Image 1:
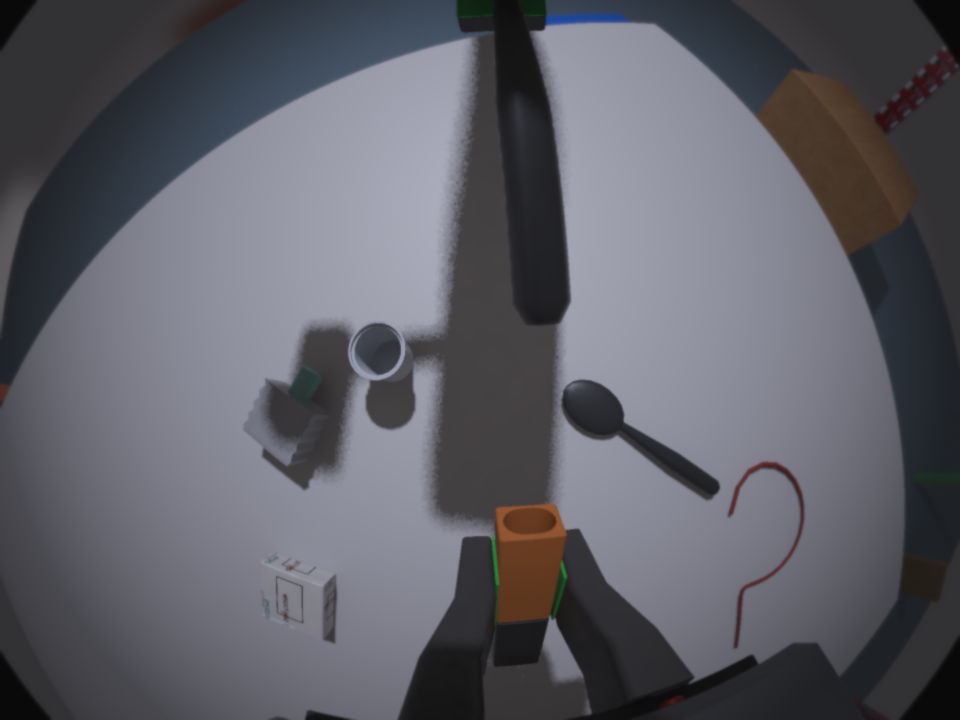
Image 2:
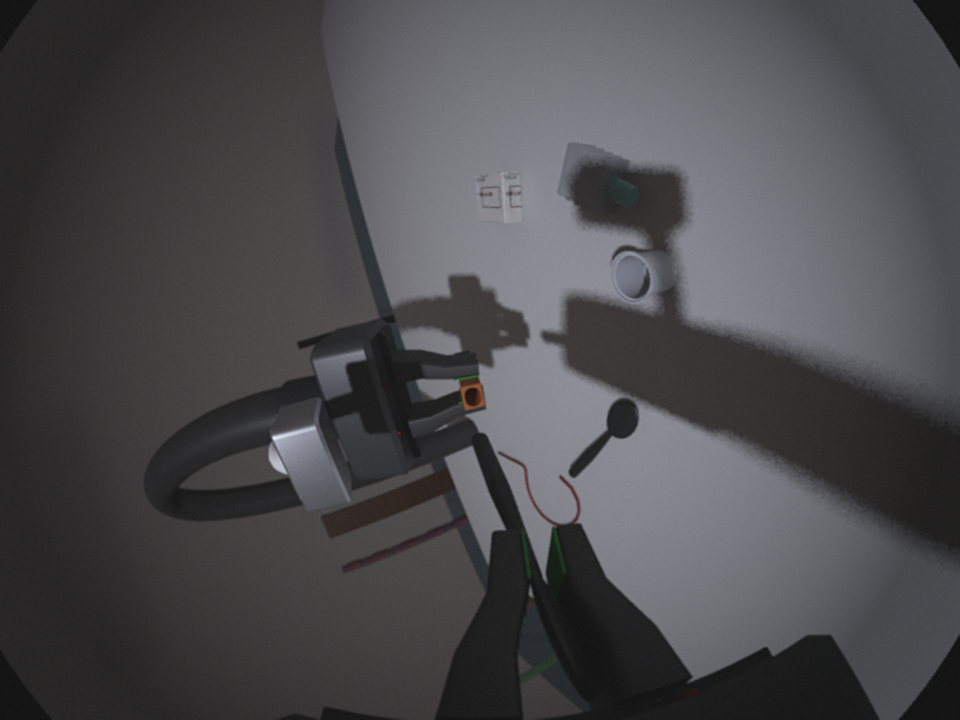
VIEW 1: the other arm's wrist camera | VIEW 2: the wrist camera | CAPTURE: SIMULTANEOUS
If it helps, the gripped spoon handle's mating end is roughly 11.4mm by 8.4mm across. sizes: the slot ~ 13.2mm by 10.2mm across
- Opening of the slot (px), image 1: (529, 520)
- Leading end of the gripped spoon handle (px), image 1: (543, 323)
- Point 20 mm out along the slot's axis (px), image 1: (535, 451)
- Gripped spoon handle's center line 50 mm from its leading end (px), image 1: (520, 88)
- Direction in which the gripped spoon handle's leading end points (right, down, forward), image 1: [0.07, 0.99, 0.15]
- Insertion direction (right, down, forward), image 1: [0.01, 0.98, 0.22]
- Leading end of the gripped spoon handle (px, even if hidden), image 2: (479, 438)
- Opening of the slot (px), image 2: (472, 397)
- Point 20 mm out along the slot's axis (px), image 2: (476, 411)
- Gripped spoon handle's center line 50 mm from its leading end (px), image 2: (503, 499)
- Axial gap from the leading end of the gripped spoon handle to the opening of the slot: 48.3 mm
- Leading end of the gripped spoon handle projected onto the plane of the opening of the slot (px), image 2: (469, 397)
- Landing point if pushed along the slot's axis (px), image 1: (531, 525)
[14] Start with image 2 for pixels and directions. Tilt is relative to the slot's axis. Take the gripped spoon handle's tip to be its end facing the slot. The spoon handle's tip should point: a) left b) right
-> b
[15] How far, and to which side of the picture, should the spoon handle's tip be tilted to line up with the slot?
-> 4° to the right
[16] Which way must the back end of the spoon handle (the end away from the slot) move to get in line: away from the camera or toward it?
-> Away from the camera
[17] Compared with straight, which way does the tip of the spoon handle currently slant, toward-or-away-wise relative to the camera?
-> Away from the camera
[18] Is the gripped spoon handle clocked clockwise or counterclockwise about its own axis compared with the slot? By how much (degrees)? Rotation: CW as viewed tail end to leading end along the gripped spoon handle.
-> Counterclockwise, 11 deg
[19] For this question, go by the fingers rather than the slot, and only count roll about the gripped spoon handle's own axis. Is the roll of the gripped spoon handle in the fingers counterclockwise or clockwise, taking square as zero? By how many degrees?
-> Counterclockwise, 20 deg
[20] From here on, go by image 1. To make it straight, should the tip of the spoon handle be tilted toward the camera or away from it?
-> The tip should be tilted 3° away from the camera.
